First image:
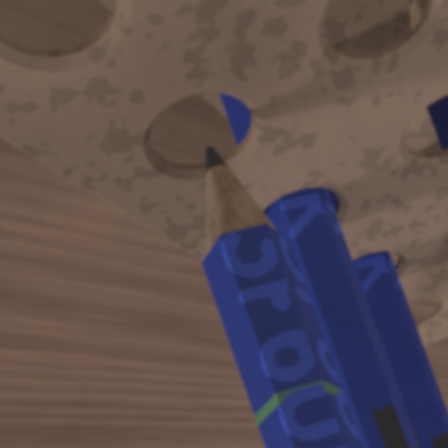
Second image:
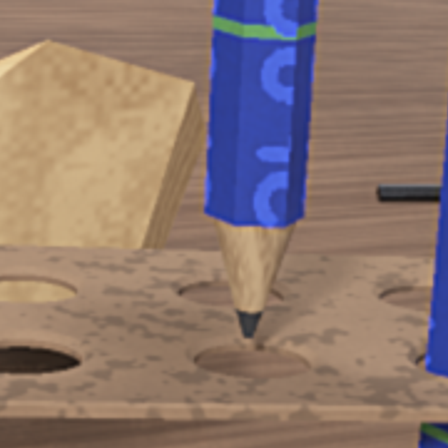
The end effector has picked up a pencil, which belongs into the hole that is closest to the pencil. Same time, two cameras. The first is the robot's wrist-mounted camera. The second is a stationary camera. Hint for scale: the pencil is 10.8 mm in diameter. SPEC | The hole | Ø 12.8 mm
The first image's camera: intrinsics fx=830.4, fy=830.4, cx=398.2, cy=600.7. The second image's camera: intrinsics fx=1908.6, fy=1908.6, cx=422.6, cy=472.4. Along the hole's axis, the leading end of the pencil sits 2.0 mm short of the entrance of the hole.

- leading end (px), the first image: [209, 149]
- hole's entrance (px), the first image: [204, 138]
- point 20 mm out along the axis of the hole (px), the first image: [256, 287]
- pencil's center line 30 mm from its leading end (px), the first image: [289, 376]
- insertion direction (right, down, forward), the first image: [-0.33, -0.94, 0.10]
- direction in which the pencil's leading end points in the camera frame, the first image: [-0.33, -0.94, 0.10]
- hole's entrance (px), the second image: [252, 356]
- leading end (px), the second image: [248, 337]
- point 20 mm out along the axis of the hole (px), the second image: [262, 177]
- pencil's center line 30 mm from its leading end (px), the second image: [262, 63]
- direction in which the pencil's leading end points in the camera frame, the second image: [-0.09, 0.93, 0.37]
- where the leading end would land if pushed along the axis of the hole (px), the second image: [247, 354]
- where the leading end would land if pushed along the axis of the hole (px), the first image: [204, 134]
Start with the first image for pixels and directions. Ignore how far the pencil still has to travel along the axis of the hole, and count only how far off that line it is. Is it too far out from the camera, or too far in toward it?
Too far in toward the camera, 0.7 mm.
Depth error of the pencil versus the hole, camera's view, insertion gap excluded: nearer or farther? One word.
nearer
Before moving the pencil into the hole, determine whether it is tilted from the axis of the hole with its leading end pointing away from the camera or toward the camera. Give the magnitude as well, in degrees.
0 degrees
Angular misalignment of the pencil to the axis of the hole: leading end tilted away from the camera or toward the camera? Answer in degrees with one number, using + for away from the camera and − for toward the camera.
0
